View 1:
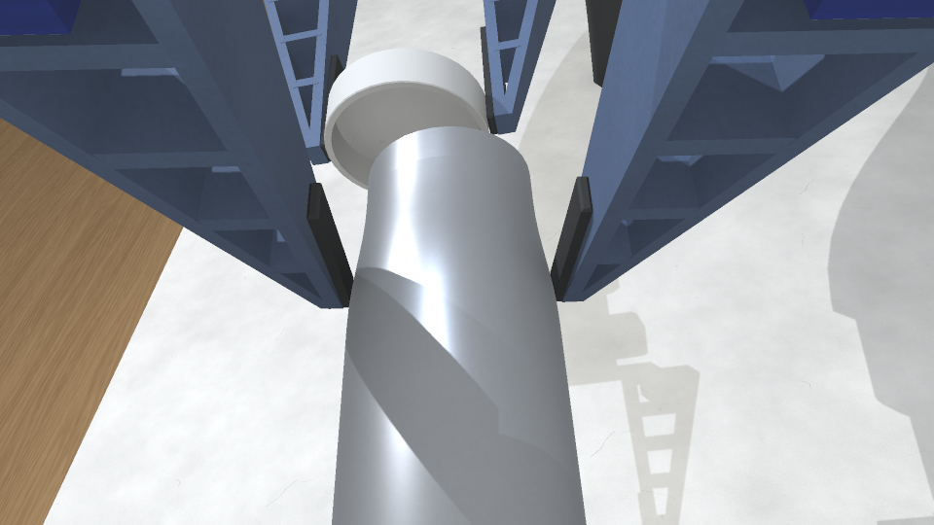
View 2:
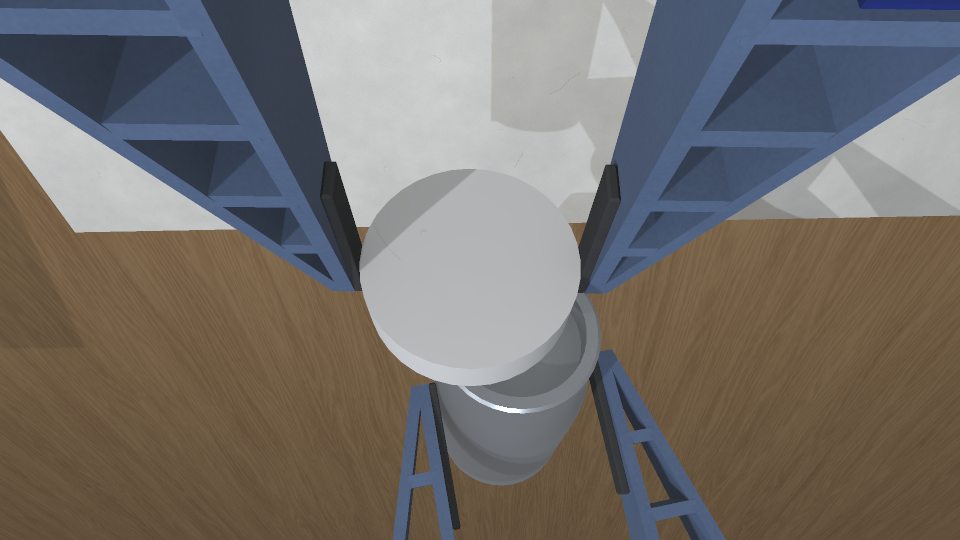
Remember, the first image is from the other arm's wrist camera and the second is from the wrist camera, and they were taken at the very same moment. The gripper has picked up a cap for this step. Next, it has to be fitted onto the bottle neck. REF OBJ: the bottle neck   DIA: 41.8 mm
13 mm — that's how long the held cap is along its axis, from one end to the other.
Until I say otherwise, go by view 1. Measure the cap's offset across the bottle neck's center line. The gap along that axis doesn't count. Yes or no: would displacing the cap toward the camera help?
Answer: Yes

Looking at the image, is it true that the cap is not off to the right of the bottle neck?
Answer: Yes

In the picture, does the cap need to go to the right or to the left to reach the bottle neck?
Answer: It needs to go to the right.

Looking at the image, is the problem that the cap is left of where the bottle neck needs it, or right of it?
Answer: It's left of it.
